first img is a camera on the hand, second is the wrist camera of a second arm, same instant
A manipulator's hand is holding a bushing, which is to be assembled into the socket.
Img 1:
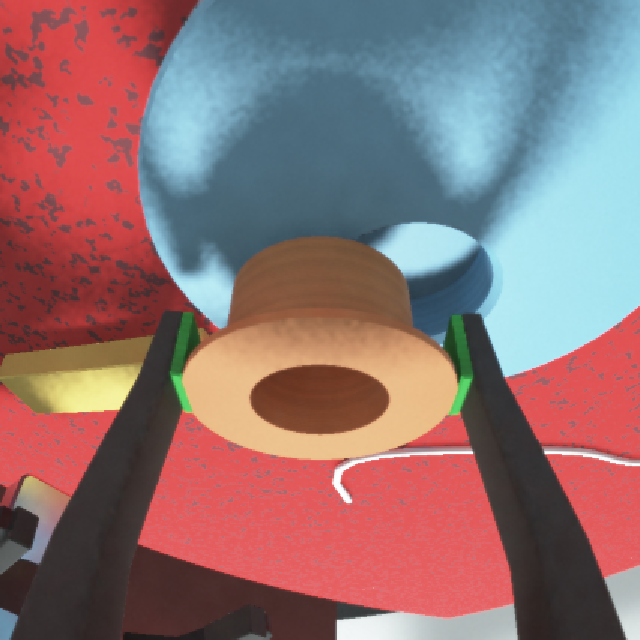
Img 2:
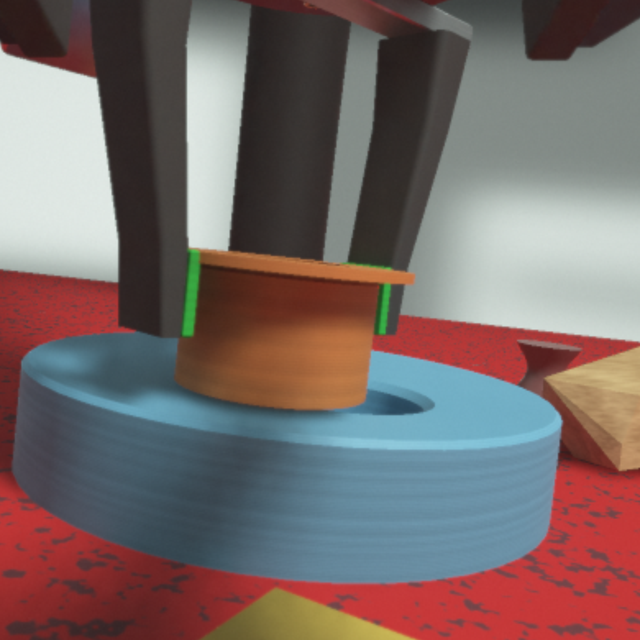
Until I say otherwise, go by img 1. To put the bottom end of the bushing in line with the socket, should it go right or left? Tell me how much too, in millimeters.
right, 20.3 mm
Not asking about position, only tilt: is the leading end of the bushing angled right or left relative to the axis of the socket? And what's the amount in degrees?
0 deg
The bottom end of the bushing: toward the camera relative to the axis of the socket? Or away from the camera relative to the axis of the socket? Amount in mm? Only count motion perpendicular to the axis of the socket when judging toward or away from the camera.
toward, 2.3 mm
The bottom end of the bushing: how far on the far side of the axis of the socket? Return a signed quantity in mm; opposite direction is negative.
-2.3
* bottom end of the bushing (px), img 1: [320, 301]
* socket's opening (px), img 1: [409, 294]
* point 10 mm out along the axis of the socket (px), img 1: [414, 328]
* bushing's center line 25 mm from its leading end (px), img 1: [319, 396]
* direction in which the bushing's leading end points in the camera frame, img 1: [0.00, -0.63, 0.78]
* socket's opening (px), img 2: [335, 390]
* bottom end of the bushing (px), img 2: [270, 385]
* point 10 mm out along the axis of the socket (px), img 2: [340, 347]
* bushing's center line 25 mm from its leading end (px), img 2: [283, 266]
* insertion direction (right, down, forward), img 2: [-0.10, 0.99, 0.04]
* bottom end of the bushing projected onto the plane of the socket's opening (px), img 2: [268, 396]
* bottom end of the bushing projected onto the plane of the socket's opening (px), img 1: [320, 294]
